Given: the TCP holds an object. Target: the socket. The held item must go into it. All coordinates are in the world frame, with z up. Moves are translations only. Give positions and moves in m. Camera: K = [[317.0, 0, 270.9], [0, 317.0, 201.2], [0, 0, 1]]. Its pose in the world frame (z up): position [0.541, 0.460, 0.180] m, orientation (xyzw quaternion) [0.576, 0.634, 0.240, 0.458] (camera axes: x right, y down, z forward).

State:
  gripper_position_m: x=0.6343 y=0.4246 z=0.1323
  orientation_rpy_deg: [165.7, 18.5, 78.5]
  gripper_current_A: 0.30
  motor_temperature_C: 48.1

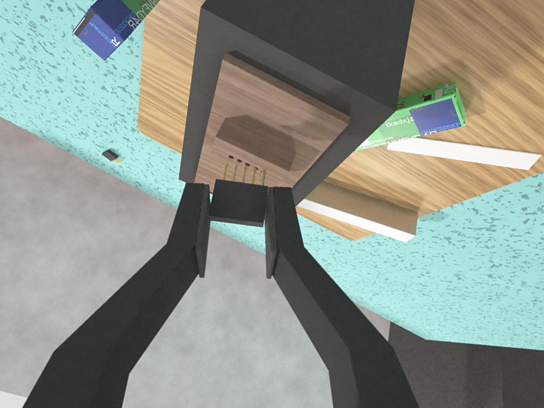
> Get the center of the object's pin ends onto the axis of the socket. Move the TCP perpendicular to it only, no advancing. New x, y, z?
x=0.6412 y=0.4223 z=0.1323
